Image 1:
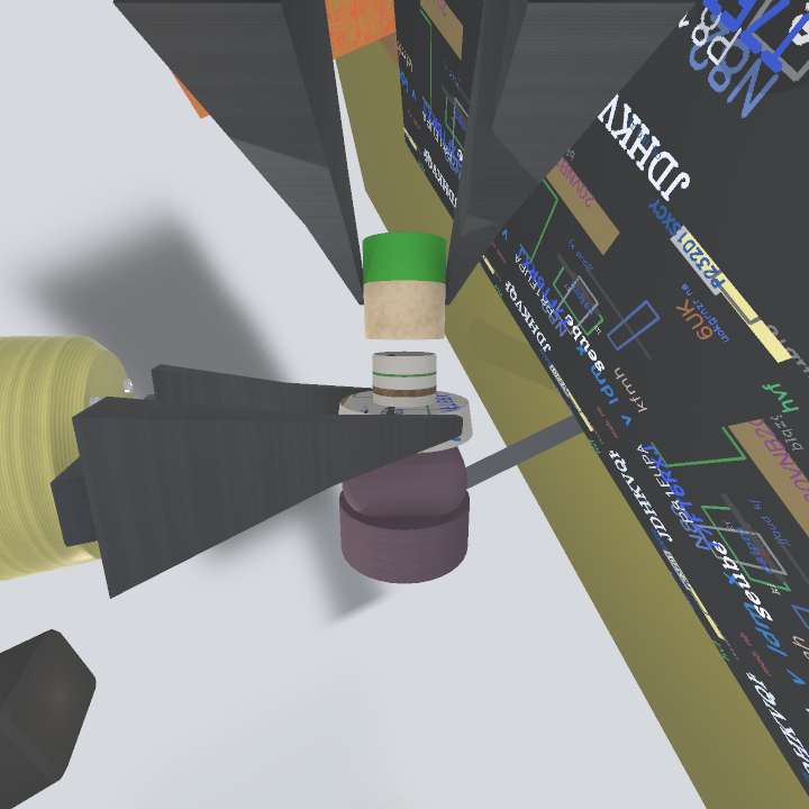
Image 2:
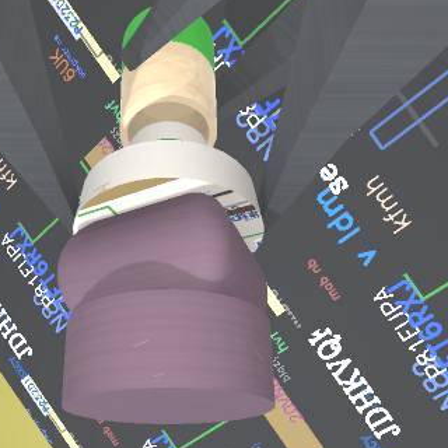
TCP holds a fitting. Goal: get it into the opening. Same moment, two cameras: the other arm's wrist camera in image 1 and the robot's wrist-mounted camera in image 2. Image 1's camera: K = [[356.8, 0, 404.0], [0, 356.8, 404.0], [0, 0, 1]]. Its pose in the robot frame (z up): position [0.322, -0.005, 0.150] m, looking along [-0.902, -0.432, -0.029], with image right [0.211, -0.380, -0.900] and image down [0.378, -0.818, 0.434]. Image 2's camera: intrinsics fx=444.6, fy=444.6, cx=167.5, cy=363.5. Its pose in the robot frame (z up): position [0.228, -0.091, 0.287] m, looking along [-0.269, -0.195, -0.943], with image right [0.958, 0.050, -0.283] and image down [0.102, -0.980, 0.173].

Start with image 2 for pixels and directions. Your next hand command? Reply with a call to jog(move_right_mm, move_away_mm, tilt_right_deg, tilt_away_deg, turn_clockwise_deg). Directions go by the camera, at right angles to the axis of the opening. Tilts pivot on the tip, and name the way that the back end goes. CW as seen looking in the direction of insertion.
jog(0.0, 0.0, 0, 0, 0)
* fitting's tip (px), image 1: [404, 353]
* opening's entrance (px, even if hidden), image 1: [404, 338]
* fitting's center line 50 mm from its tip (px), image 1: [404, 467]
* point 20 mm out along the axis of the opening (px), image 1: [404, 386]
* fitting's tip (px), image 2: [168, 151]
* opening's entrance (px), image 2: [168, 135]
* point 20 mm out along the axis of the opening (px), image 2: [168, 187]
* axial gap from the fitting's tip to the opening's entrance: 6.3 mm
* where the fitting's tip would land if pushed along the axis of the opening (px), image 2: [168, 135]
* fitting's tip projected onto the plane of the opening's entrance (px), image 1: [404, 338]
